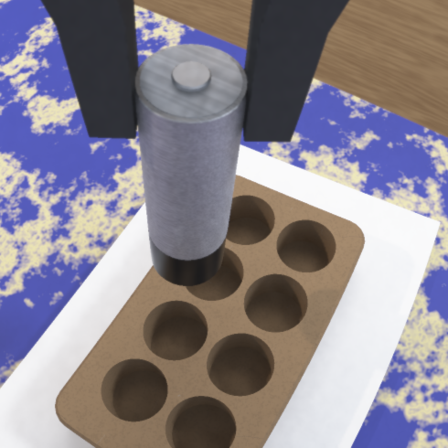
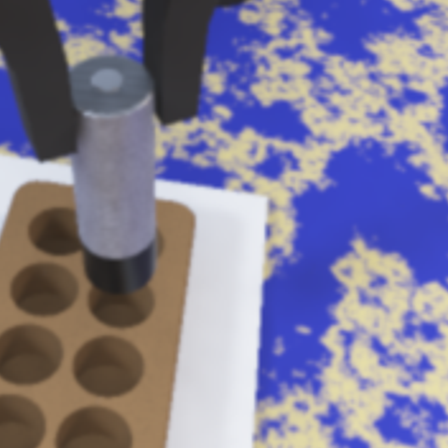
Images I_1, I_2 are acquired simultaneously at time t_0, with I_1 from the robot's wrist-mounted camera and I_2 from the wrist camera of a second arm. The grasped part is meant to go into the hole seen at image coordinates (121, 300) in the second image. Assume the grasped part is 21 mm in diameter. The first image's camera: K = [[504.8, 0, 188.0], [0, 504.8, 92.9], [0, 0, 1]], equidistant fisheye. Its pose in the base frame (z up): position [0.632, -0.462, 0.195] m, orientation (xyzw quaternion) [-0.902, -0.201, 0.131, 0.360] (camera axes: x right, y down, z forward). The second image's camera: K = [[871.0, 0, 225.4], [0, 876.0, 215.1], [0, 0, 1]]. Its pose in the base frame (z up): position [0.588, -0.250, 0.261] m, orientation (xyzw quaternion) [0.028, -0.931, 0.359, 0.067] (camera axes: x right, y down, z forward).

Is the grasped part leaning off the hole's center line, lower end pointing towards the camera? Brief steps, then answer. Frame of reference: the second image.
Lower end at (120, 265)
50 mm back along its center line: (112, 144)
If it were straight, that would be at (131, 138)
The difference has a component of 7.0 px towards the camera
At about 2.81 px/mm, that's 7.0 / 2.81 = 2.5 mm
Its top leans asin(2.5 / 50) = 3° that way, so its lower end points away from the camera
Answer: No
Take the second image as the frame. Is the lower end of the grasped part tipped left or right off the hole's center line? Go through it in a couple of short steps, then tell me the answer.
Lower end at (120, 265)
50 mm back along its center line: (112, 144)
If it were straight, that would be at (131, 138)
The difference has a component of 18.7 px left
At about 4.08 px/mm, that's 18.7 / 4.08 = 4.6 mm
Its top leans asin(4.6 / 50) = 5° that way, so its lower end points right
Answer: Right
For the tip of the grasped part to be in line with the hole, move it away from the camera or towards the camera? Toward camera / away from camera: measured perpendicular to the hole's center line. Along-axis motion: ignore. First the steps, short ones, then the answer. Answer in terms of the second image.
The second image: lower end at (120, 265), hole at (121, 300)
The first image: lower end at (187, 254), hole at (175, 329)
Let g be the gap along the axis, d the offset away from the second image's camera, and s the offset to the right in the second image
s ≈ -1.4 mm
In the second image it looks 10.0 mm out along the axis: 0.59 g + 0.81 d = 10.0
In the first image it looks 19.7 mm out along the axis: 0.33 g - 0.65 d + 0.69 s = 19.7
Solving: g = 35.7 mm, d = -13.7 mm
Answer: Away
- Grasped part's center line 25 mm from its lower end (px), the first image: (188, 209)
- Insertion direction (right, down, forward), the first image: [0.09, 0.70, 0.71]
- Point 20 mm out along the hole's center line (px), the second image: (124, 262)
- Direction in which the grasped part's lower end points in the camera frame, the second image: [-0.05, 0.63, 0.77]
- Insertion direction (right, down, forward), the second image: [-0.15, 0.66, 0.73]
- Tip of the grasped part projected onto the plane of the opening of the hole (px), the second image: (113, 335)
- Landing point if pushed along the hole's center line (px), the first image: (196, 298)
